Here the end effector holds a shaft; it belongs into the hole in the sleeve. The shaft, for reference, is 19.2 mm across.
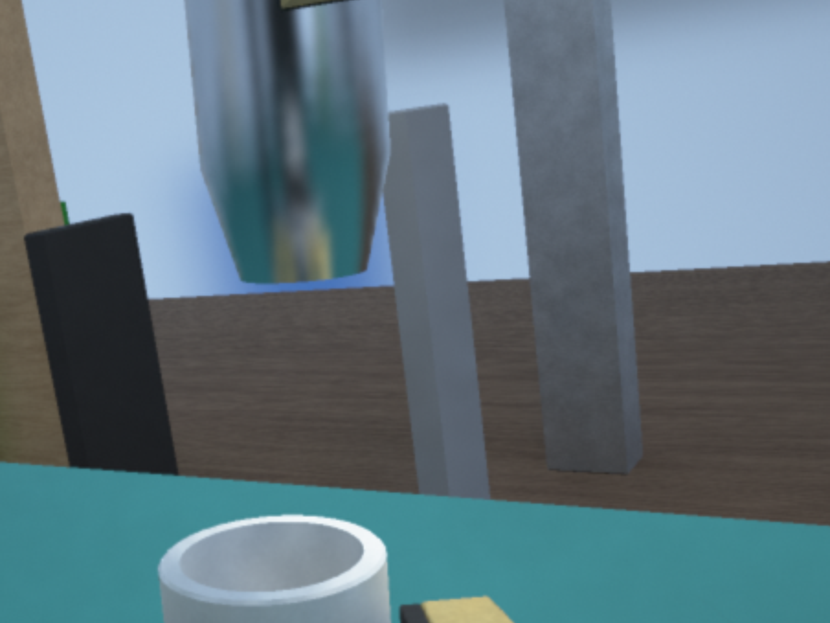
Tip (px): (303, 274)
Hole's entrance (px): (271, 553)
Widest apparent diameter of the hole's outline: 185 px
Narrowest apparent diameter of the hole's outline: 69 px
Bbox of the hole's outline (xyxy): [179, 521, 364, 591]
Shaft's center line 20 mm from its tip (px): (288, 73)
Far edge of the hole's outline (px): (270, 522)
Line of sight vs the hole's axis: 68.5°
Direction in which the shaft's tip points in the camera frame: [0.09, 0.97, 0.22]
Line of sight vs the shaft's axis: 83.4°
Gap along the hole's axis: 30 mm
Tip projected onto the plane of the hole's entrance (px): (324, 546)
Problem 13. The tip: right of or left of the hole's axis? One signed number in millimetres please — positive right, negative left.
+6
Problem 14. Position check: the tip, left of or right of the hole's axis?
Right
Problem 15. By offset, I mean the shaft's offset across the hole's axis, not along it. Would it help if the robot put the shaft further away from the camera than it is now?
No
